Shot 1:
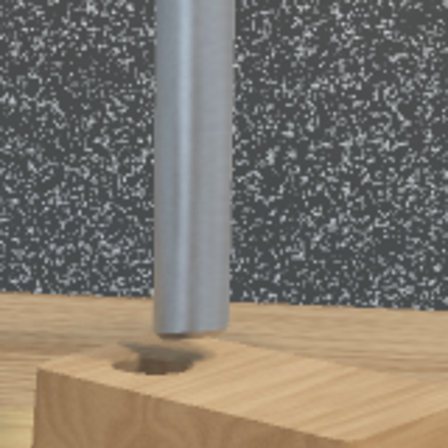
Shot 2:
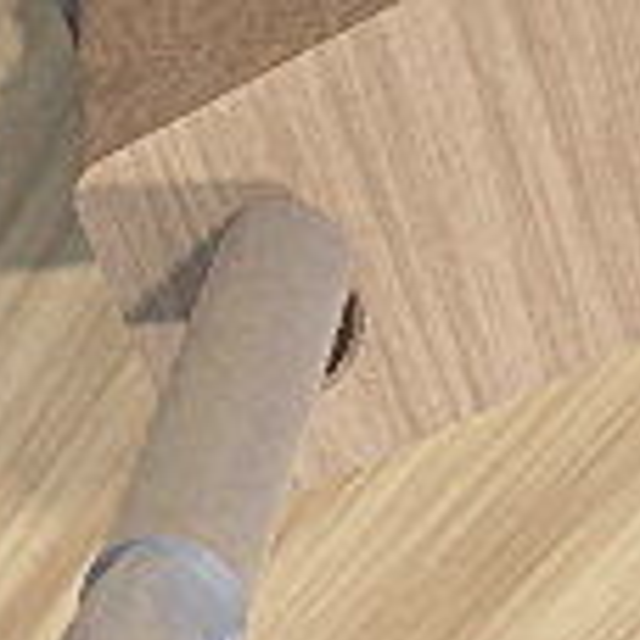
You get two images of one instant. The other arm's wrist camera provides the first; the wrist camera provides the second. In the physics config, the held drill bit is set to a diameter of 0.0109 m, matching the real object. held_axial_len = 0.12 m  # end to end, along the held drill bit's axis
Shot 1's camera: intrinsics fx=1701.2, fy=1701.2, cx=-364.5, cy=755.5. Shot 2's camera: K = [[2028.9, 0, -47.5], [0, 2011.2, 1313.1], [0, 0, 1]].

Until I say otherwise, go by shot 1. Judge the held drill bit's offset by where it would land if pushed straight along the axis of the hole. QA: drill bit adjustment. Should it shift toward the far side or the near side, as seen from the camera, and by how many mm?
Near side, 4.0 mm

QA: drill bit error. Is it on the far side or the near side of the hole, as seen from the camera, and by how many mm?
Far side, 4.0 mm

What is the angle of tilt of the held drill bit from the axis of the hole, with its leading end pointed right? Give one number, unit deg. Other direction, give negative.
+6

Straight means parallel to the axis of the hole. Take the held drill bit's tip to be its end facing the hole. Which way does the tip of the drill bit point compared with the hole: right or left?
Right

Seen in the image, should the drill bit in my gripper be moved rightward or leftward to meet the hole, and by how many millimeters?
Leftward, 5.4 mm

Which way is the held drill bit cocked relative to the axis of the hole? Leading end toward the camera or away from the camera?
toward

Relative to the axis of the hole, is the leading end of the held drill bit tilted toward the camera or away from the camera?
toward
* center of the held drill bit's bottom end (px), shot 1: (190, 337)
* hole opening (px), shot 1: (150, 363)
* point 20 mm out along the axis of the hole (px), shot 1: (164, 227)
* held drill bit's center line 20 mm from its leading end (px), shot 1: (192, 198)
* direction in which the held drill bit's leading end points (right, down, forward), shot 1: [0.08, 0.96, 0.28]
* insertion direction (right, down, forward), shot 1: [0.03, 0.89, 0.46]
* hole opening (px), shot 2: (287, 331)
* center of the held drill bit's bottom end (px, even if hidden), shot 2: (285, 266)
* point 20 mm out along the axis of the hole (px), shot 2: (301, 447)
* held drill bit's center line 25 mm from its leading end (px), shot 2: (233, 412)
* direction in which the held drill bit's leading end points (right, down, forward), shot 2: [0.25, -0.75, 0.62]
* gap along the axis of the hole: 3.3 mm
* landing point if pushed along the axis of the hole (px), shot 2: (283, 249)
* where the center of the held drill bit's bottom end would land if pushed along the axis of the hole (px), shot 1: (188, 358)

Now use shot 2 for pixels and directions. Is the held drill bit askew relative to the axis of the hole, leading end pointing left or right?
right
